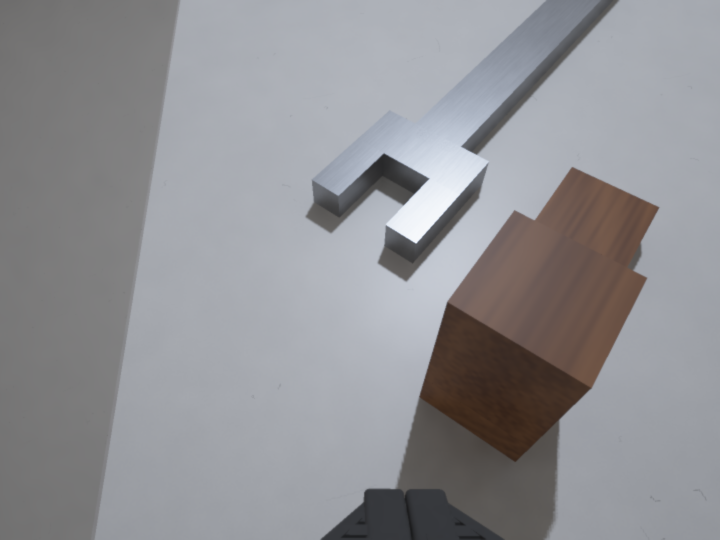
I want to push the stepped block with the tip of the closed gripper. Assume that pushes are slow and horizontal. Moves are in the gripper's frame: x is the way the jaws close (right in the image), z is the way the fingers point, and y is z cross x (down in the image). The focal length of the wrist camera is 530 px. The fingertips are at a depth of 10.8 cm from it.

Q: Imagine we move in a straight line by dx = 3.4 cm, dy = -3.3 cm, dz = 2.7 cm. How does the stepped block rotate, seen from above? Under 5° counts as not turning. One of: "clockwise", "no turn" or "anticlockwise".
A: no turn
